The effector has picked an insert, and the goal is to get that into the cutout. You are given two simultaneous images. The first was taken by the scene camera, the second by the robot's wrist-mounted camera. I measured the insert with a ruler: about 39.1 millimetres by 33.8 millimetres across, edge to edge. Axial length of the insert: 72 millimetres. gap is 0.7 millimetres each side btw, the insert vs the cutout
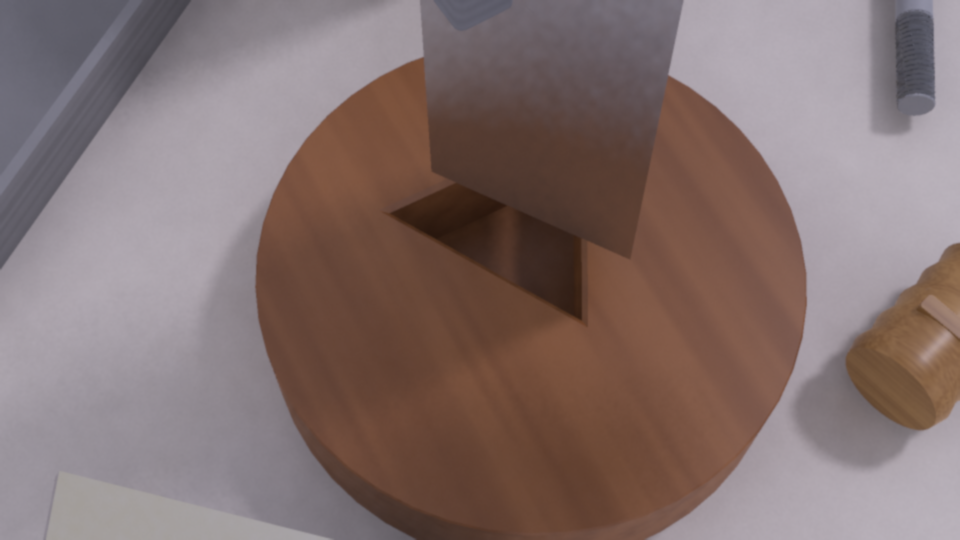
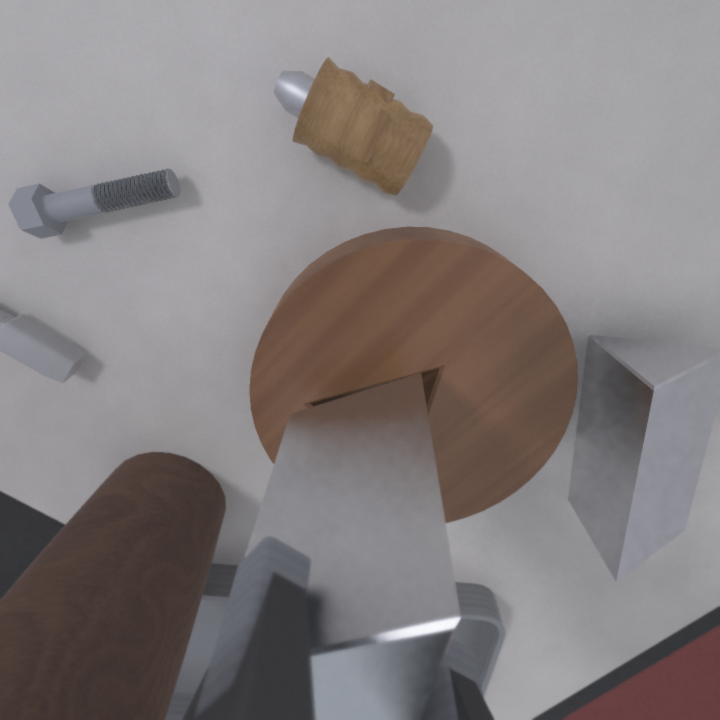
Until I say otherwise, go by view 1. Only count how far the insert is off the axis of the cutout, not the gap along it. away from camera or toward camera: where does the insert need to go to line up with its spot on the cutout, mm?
toward camera, 4.0 mm
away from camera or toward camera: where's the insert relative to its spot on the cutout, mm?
away from camera, 4.0 mm
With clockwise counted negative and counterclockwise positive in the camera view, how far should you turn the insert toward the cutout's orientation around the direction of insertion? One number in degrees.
-4.0°
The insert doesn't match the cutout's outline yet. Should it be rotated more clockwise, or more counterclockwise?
It should be rotated more clockwise.
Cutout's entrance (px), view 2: (384, 419)
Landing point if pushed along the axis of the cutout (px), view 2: (367, 405)
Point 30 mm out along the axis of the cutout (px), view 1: (524, 127)
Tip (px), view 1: (556, 169)
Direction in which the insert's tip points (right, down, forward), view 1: [0.00, 0.48, 0.88]
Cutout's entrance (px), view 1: (517, 214)
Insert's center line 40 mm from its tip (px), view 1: (570, 24)
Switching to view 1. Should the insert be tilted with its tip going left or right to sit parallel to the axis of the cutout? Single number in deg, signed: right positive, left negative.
-1.1
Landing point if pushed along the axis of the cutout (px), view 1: (553, 199)
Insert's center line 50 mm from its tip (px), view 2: (361, 570)
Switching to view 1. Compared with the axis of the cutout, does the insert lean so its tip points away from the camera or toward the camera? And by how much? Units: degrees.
Toward, 2.6°
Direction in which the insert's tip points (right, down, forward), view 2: [0.04, -0.44, 0.90]
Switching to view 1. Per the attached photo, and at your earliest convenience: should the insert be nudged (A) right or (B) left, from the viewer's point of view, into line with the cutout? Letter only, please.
B
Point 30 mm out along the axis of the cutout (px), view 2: (389, 482)
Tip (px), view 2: (368, 424)
